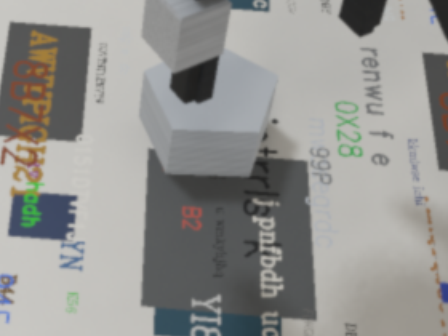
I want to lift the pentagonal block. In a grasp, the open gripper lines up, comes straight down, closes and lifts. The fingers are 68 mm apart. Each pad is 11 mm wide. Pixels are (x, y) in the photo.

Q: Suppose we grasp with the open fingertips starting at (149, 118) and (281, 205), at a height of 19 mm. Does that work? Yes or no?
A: No
